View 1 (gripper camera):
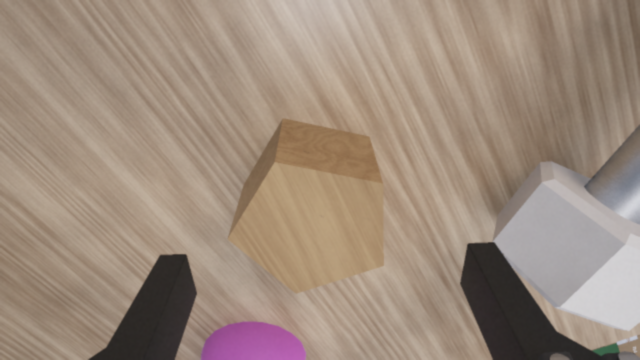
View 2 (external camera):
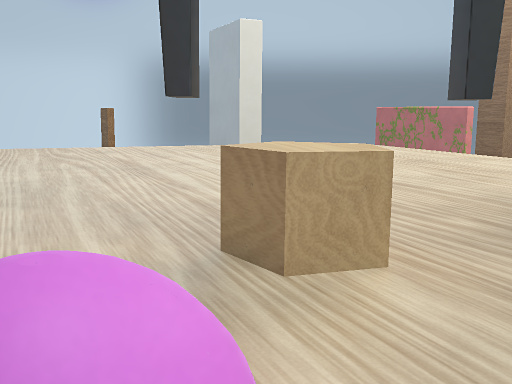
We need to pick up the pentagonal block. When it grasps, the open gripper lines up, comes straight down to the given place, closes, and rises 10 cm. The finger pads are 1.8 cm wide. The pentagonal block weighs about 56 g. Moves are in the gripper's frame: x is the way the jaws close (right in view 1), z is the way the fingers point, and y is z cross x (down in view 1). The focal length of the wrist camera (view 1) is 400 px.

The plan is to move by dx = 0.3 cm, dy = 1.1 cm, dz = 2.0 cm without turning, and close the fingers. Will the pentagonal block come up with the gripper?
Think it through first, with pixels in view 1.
Open fingertips: (219, 259) and (450, 250)
Their height above the table: 3.5 cm
Way in: clear.
The fingers overlap it by 0.3 cm from their tips.
Width at the pads: 4.9 cm
Once gripped, the pads press on it about 20° from head-on.
Weight: about 56 g
Center of mass: (313, 203), 1.4 cm horizontally from the middle of where it's gripped
The pads can hold that.
Answer: Yes
